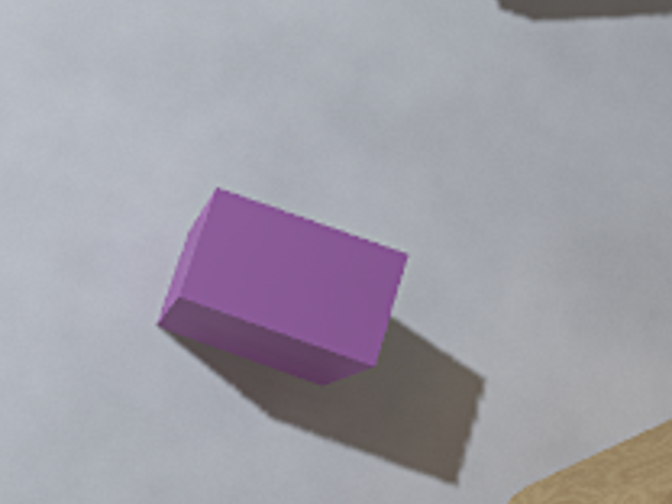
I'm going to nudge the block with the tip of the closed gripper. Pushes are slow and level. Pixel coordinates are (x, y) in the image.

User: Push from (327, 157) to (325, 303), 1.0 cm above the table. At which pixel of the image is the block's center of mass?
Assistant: (272, 292)

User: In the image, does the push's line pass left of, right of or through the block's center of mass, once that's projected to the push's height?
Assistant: Right of it

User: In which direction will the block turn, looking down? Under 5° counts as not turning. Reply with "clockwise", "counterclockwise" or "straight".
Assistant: clockwise
